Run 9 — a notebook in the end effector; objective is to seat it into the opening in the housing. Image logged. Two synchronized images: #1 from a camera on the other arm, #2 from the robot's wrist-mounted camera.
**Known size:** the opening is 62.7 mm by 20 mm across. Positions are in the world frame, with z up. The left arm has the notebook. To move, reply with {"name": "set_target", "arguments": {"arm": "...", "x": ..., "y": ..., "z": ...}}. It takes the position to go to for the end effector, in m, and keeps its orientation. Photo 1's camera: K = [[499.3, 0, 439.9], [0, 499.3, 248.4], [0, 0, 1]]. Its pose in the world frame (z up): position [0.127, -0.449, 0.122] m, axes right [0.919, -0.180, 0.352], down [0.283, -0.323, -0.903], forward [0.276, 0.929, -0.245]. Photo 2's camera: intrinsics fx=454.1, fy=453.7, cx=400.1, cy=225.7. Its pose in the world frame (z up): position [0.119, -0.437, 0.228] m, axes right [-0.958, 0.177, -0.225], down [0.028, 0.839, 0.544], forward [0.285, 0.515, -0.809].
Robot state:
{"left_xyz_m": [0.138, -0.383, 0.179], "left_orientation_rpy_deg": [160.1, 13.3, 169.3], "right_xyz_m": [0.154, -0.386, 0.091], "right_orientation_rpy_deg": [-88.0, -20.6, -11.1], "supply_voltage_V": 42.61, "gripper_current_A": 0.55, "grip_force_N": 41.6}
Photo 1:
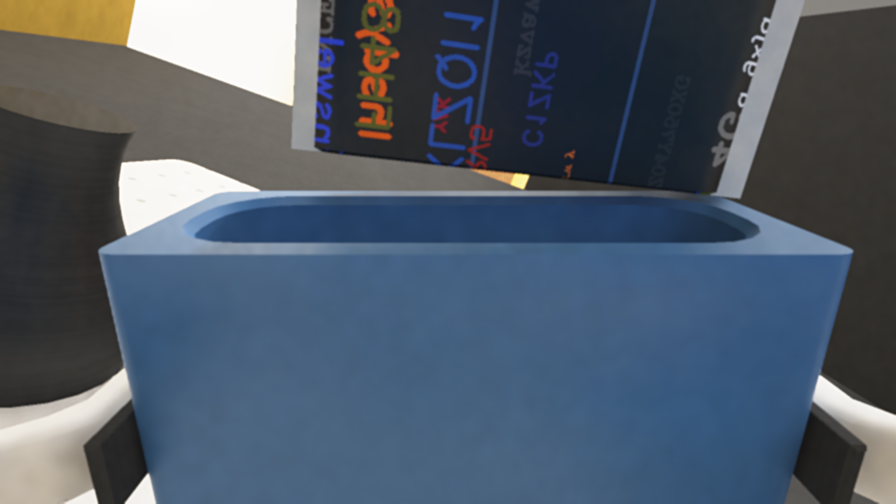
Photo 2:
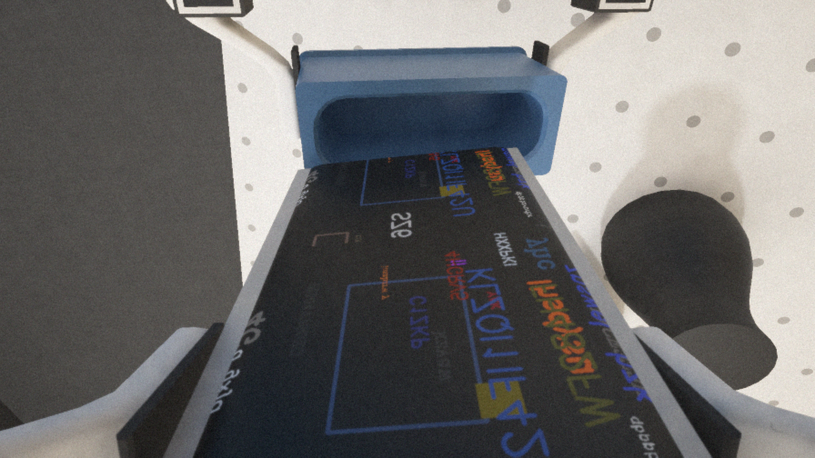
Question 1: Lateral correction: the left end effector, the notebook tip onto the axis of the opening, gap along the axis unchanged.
{"name": "set_target", "arguments": {"arm": "left", "x": 0.129, "y": -0.395, "z": 0.176}}
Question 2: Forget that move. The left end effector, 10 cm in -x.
{"name": "set_target", "arguments": {"arm": "left", "x": 0.038, "y": -0.383, "z": 0.179}}
